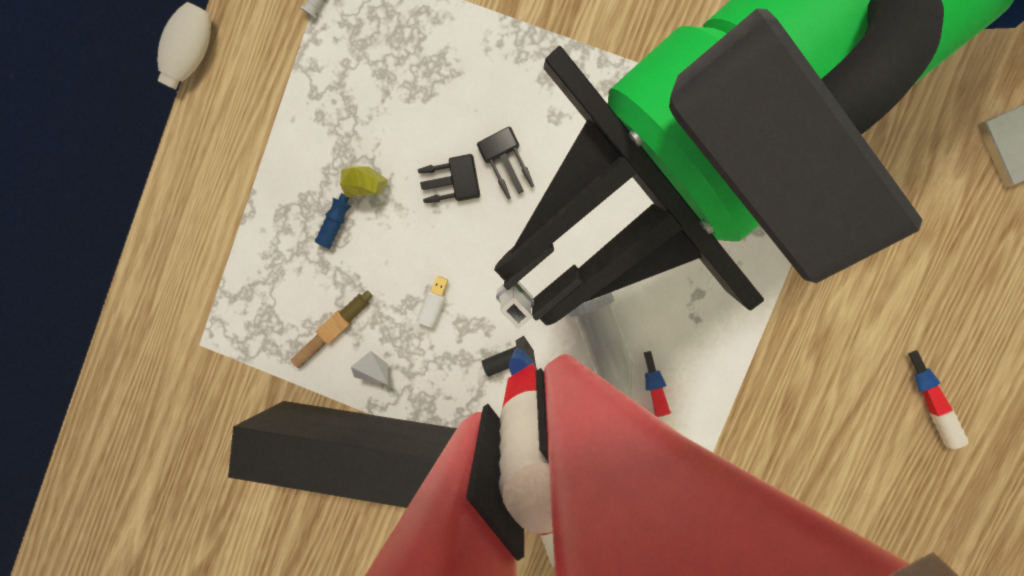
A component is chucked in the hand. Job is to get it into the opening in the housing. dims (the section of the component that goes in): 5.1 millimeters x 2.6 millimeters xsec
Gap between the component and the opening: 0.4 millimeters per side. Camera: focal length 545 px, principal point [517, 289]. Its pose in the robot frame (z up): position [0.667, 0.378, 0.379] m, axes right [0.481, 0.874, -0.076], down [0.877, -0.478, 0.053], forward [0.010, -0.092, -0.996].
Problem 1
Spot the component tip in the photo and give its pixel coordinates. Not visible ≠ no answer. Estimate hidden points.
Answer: [524, 344]
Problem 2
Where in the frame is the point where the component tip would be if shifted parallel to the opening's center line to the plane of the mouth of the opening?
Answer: [521, 316]
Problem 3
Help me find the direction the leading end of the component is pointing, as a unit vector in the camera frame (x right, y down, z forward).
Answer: [-0.02, -0.25, 0.97]
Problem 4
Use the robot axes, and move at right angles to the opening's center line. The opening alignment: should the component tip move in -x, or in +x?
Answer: -x
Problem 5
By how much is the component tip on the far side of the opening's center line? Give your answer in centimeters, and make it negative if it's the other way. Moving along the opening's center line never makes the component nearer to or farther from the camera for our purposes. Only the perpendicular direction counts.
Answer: 0.1
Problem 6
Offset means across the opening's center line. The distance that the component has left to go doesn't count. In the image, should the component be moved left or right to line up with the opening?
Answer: Left
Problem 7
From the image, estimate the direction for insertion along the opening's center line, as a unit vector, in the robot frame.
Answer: [-0.22, 0.01, -0.98]
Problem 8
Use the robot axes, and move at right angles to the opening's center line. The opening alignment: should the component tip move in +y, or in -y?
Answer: -y
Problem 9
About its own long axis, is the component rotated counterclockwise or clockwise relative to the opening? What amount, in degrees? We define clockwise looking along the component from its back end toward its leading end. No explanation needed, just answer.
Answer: Clockwise, 10 deg
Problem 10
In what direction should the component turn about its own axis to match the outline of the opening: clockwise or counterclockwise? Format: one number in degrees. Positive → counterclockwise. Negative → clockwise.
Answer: 10
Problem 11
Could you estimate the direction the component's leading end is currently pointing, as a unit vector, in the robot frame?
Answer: [-0.22, 0.01, -0.98]
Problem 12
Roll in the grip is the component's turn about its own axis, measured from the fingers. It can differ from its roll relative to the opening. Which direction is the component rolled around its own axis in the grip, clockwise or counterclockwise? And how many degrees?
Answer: Clockwise, 3 deg
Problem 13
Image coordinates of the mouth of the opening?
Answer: [516, 313]
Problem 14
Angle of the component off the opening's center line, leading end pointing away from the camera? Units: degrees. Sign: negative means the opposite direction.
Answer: 0
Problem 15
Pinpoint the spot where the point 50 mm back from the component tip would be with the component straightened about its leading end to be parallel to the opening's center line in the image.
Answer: [535, 439]
